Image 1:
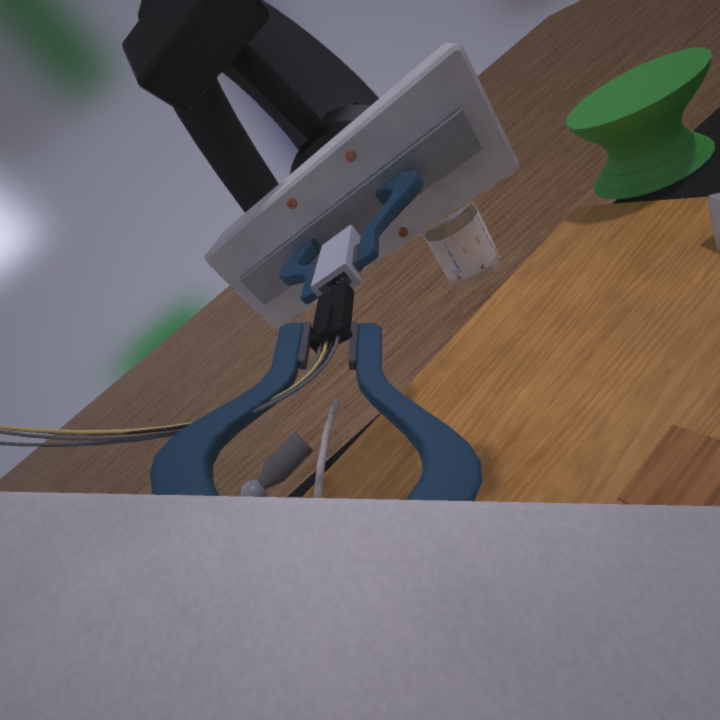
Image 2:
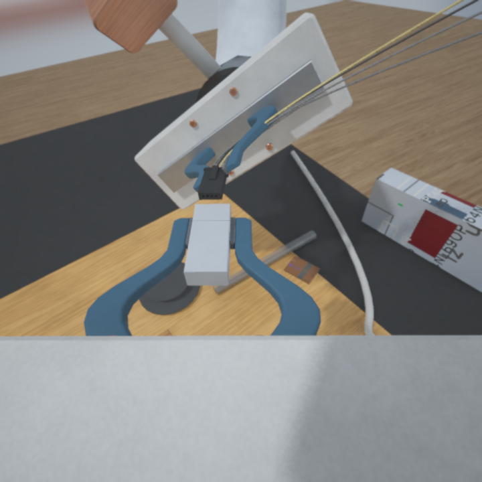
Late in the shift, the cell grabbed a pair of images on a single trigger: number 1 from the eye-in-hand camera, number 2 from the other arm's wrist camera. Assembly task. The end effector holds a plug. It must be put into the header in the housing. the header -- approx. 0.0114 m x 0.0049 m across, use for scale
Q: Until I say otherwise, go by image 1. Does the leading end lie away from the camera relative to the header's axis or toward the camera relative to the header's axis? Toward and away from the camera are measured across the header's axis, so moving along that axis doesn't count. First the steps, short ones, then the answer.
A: Image 1: leading end at [336, 293], header at [335, 285]
Image 2: leading end at [209, 196], header at [213, 211]
Let g be the gap along the axis, d the offset away from image 1's camera, and s the offset to the right in image 1
s ≈ 0.8 mm
In image 1 it looks 2.4 mm out along the axis: 0.48 g + 0.88 d - 0.01 s = 2.4
In image 2 it looks 7.0 mm out along the axis: 0.68 g - 0.4 d - 0.62 s = 7.0
Solving: g = 9.6 mm, d = -2.5 mm
Final answer: toward

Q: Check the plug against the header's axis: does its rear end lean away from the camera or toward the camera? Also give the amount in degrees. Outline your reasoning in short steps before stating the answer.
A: If it were straight, the plug would be seen about 29° from end-on
It's seen about 36° from end-on
Its rear end leans 36 - 29 = 7° away from the camera, so its leading end points toward the camera
Final answer: 7 degrees away

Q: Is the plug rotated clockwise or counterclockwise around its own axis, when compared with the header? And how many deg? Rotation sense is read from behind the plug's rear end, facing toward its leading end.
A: 4 degrees clockwise

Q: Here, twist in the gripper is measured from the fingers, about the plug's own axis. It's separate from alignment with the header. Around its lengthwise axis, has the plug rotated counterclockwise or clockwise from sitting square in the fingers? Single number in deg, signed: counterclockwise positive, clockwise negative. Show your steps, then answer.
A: Across its leading end, its midline runs from [322, 300] to [350, 285]
Square in the fingers, that would run from [319, 293] to [353, 293]
So it's rolled about 32° counterclockwise
Final answer: 32

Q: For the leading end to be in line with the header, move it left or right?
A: left

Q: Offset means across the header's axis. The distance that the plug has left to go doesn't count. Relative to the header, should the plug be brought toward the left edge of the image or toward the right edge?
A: It should be brought toward the left edge.

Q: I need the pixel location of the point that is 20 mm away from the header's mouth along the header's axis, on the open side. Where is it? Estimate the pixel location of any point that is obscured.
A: [329, 316]

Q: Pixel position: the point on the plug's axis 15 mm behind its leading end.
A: [332, 323]

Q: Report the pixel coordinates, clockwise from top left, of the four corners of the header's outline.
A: [317, 288], [344, 271], [353, 281], [327, 299]

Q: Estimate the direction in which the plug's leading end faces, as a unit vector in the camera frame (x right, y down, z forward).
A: [0.05, -0.70, 0.71]

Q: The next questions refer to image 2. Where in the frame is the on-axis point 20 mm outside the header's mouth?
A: [216, 184]

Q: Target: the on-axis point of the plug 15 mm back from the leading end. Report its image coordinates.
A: [214, 179]

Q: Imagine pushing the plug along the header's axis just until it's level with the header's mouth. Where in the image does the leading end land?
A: [208, 210]

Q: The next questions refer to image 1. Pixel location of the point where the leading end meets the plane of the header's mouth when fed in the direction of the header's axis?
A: [338, 279]

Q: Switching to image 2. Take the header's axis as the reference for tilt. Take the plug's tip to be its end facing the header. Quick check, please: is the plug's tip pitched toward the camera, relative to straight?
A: Yes
